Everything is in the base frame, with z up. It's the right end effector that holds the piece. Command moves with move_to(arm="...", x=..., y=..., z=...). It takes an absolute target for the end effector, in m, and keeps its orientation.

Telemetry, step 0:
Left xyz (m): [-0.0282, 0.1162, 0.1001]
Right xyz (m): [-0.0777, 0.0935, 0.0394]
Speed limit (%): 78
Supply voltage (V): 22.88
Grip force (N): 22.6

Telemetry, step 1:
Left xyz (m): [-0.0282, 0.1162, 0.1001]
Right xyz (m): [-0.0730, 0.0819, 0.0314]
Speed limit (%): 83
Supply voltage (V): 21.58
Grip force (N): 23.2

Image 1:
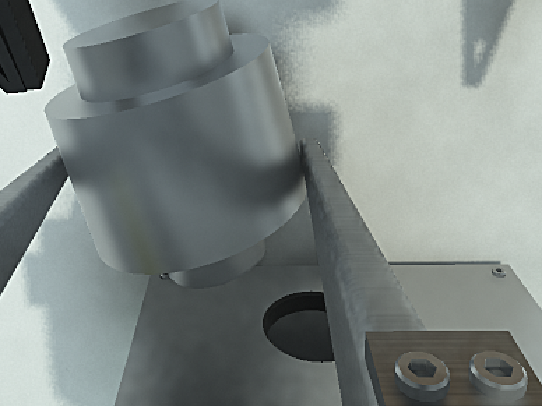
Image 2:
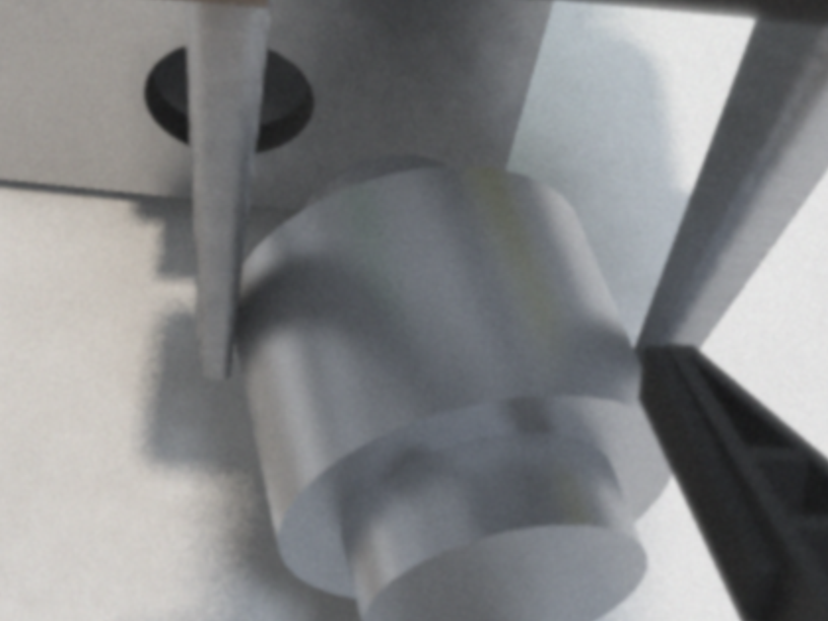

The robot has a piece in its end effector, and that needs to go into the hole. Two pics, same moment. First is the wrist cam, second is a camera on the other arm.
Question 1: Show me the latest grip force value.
23.2 N
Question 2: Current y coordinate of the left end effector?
0.1162 m
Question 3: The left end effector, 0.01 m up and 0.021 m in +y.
move_to(arm="left", x=-0.0282, y=0.1372, z=0.1101)
